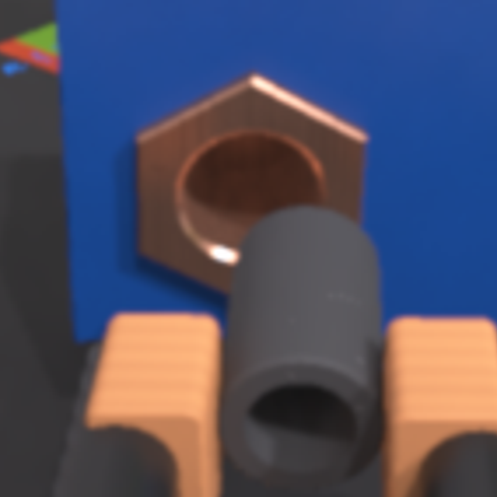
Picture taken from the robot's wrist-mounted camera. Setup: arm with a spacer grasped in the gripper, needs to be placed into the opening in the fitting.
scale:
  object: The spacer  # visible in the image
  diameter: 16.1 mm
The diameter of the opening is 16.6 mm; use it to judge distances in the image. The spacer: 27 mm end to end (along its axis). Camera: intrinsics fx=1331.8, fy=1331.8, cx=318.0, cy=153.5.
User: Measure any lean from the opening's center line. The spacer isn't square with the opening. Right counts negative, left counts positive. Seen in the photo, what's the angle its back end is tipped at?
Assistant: 6°

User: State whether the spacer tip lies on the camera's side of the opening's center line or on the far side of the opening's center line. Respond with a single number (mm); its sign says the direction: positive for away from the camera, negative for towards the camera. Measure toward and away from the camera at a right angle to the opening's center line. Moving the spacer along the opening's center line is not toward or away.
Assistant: 3

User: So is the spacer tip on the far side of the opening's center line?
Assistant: yes
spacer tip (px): [306, 269]
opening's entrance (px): [251, 198]
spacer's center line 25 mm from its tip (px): [301, 414]
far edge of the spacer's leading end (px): [313, 328]
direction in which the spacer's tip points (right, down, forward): [0.01, -0.47, 0.88]
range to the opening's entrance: 15.7 cm
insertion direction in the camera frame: [-0.09, -0.47, 0.88]
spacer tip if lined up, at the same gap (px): [256, 251]
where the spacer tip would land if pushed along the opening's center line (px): [298, 215]
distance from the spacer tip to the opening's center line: 6 mm
